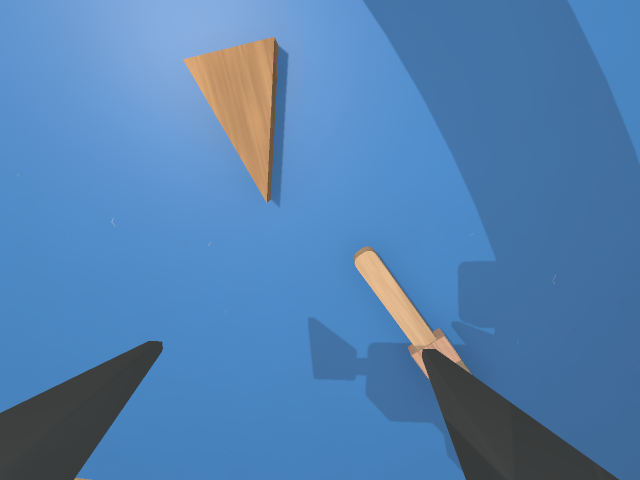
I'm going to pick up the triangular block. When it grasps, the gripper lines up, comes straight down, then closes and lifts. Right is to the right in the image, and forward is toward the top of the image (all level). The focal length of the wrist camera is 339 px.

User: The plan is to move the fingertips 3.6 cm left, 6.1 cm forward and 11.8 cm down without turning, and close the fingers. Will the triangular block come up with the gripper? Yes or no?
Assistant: No

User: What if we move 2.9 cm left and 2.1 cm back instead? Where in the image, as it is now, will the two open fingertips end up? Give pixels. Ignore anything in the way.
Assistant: (98, 388) and (345, 396)

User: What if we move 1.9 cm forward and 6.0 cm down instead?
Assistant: (210, 253) and (395, 258)
